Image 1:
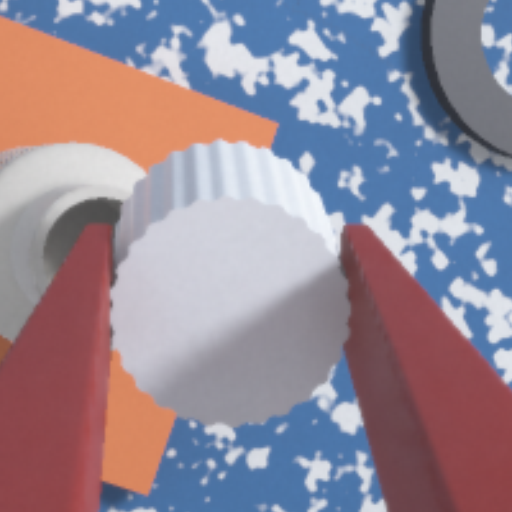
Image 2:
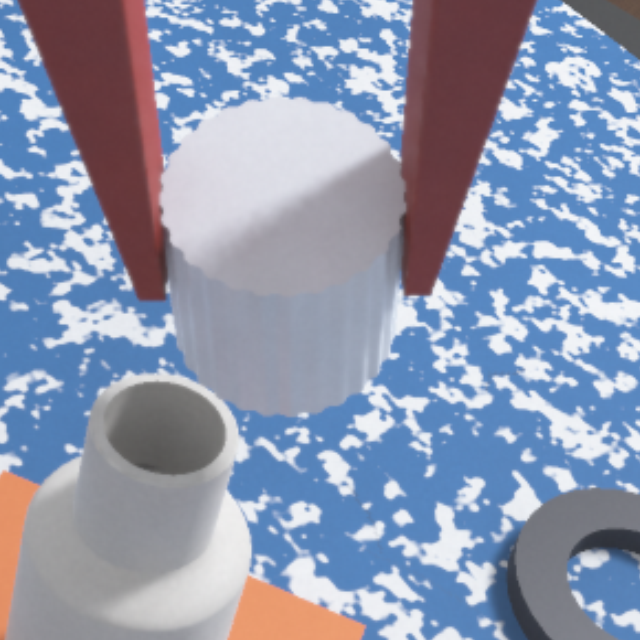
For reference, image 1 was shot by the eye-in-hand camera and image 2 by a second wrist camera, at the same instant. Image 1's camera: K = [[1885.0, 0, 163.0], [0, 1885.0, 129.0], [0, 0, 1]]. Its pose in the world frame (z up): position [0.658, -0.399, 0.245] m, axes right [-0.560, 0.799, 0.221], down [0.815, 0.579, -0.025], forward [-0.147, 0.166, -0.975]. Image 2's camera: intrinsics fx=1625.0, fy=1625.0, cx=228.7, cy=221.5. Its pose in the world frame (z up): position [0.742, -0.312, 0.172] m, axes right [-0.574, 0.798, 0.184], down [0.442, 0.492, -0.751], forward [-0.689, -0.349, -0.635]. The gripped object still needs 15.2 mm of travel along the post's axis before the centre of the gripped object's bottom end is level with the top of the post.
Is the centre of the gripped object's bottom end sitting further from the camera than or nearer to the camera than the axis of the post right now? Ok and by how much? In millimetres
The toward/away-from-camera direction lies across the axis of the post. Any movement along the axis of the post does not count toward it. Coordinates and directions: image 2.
3.2 mm further
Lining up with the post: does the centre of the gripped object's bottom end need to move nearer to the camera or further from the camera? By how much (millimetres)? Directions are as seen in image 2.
3.2 mm nearer
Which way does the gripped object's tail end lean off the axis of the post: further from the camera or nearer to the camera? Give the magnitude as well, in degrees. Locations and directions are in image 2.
17 degrees nearer
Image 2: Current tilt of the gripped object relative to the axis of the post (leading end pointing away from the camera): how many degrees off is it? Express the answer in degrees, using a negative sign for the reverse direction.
17
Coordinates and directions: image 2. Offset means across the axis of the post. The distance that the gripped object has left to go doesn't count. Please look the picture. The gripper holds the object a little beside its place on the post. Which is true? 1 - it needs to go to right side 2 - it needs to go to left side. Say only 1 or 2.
2
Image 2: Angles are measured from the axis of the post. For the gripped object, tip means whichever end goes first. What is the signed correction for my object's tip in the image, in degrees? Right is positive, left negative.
-10°
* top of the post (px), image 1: [101, 257]
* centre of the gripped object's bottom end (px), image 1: [222, 245]
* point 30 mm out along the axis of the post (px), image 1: [166, 271]
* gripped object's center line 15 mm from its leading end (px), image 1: [227, 294]
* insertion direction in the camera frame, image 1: [-0.22, 0.02, 0.98]
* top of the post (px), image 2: [165, 426]
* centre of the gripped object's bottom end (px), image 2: [284, 319]
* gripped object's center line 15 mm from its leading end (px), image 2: [283, 228]
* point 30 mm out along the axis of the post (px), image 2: [219, 197]
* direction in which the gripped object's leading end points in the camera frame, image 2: [0.04, 0.58, 0.82]
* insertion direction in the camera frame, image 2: [-0.18, 0.75, 0.63]
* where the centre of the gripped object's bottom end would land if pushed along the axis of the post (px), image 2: [253, 426]
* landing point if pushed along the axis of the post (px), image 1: [186, 240]
